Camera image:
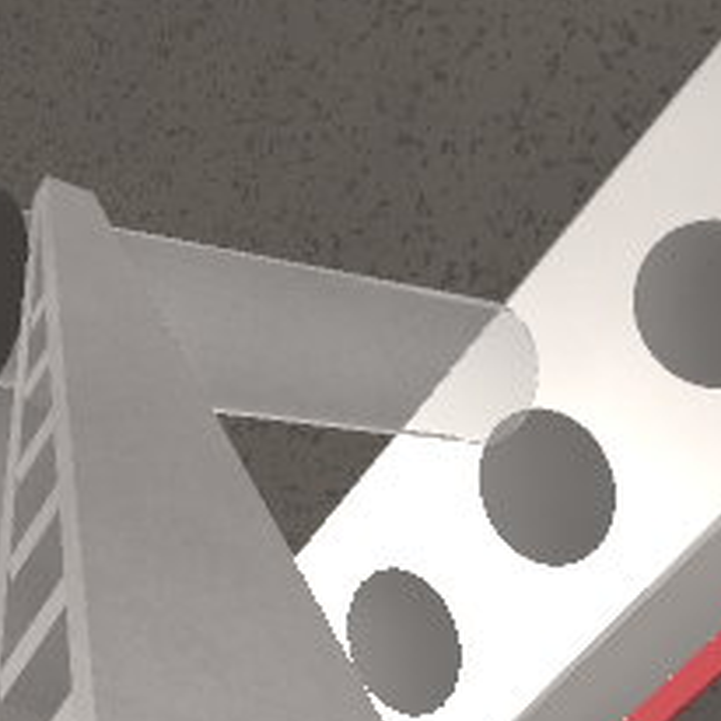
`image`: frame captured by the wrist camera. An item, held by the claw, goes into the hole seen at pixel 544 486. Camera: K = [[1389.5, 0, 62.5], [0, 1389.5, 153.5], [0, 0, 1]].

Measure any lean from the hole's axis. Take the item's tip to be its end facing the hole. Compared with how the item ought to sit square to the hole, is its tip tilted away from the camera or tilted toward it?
Toward it

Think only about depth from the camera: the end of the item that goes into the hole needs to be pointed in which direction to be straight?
Away from the camera

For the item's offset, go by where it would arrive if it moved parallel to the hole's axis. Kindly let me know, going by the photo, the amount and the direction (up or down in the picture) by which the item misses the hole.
Up, 17.1 mm

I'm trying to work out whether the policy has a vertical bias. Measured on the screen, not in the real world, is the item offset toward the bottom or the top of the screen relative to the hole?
Top

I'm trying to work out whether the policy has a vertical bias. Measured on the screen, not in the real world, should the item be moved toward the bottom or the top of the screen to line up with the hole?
Bottom

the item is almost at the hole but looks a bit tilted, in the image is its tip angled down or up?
its tip is angled down.
